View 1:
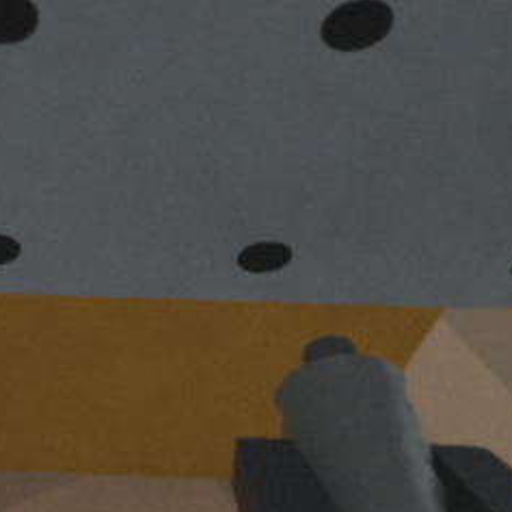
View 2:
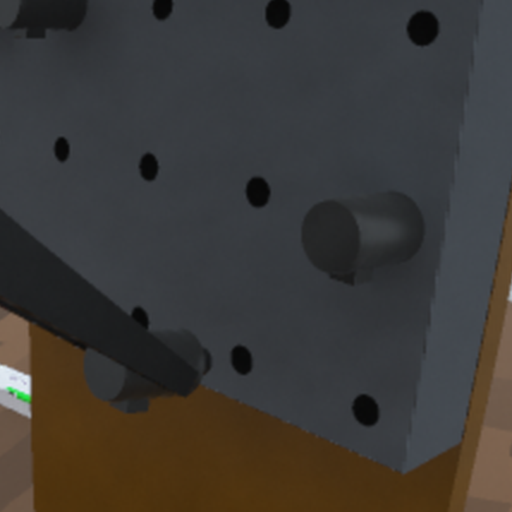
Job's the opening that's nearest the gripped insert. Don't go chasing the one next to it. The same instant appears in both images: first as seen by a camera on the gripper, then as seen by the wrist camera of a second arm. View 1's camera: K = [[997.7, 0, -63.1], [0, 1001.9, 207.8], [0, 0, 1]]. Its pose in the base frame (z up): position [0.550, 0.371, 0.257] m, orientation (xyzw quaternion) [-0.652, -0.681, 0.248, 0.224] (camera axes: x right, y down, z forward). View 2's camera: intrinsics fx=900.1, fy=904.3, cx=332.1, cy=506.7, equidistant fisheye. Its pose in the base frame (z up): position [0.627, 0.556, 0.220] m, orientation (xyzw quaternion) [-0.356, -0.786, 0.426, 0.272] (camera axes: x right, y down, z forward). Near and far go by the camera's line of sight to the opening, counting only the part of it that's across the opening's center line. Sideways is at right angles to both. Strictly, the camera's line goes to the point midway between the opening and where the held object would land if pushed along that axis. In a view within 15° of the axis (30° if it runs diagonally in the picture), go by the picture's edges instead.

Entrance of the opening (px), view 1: [264, 257]
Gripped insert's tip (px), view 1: [328, 352]
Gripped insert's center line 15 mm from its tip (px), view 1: [354, 448]
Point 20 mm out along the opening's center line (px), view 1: [287, 378]
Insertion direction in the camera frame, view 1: [0.05, -0.78, 0.63]
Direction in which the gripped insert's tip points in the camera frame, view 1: [0.09, -0.65, 0.76]
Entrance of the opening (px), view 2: [241, 360]
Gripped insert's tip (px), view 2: [202, 361]
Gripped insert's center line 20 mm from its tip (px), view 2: [139, 364]
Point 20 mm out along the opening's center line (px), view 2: [186, 377]
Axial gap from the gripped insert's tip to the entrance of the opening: 19.1 mm
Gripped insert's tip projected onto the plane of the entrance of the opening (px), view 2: [255, 345]
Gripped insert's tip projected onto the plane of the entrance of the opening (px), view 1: [302, 236]
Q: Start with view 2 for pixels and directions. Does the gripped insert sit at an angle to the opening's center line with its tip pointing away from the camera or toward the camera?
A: Away
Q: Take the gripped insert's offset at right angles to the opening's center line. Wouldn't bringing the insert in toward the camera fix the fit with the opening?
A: No
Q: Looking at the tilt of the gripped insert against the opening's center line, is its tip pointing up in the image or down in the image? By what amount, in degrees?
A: 9.9° down
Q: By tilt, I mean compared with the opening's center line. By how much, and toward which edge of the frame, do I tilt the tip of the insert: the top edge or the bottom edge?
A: 9.9° toward the top edge
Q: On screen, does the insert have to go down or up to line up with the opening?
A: Down
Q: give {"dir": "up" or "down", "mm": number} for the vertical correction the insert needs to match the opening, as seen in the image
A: {"dir": "down", "mm": 2.6}
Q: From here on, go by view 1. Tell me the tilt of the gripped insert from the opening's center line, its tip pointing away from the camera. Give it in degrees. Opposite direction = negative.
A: 10.3
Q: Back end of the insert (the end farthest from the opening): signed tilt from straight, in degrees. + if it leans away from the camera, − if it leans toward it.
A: -10.3°
